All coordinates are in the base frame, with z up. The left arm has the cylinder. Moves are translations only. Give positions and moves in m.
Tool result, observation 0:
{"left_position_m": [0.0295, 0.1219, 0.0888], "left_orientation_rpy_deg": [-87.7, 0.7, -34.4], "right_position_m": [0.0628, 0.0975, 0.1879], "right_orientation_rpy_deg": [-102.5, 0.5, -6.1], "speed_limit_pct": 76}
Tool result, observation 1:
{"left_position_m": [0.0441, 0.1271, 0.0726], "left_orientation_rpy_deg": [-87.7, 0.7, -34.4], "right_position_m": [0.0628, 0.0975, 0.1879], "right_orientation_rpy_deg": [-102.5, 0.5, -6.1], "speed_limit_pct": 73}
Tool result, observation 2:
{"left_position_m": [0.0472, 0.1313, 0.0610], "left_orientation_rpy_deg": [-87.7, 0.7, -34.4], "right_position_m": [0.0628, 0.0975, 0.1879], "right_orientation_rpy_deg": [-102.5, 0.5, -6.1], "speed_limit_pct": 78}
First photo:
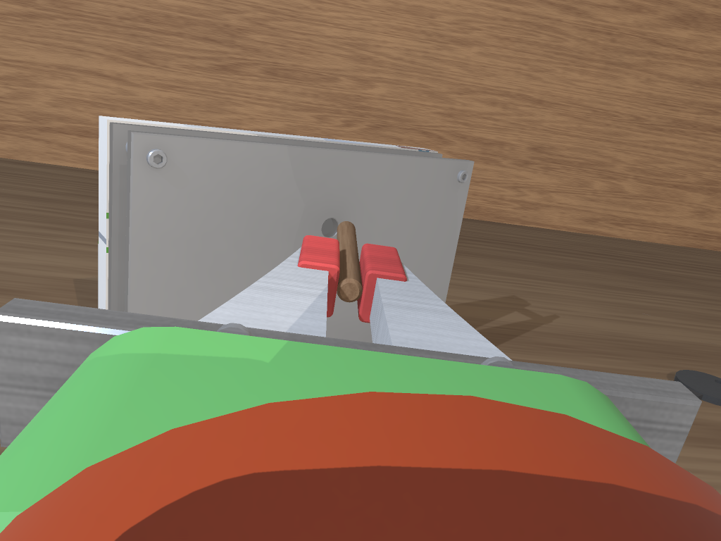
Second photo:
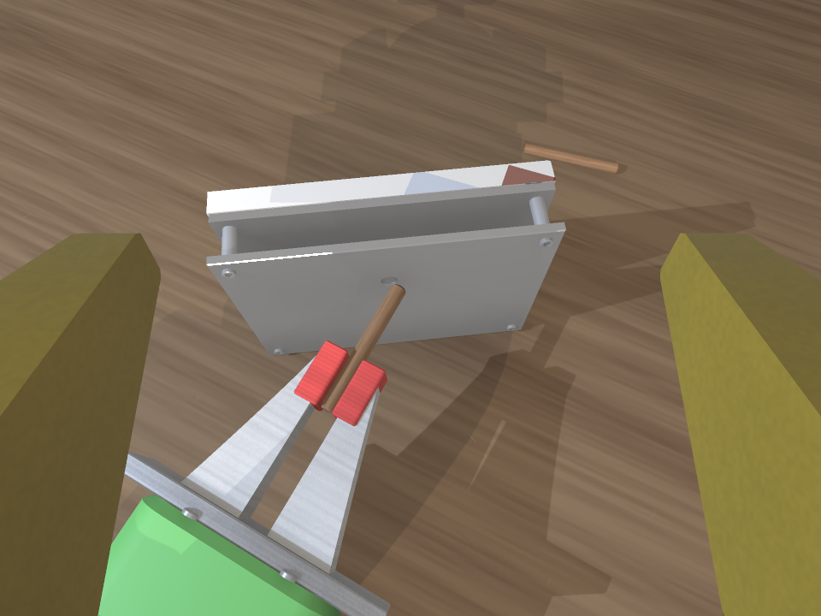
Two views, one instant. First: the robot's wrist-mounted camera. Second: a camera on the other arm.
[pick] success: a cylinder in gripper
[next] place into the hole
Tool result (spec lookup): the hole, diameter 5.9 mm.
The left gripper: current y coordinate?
0.1313 m
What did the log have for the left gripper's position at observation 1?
[0.0441, 0.1271, 0.0726]
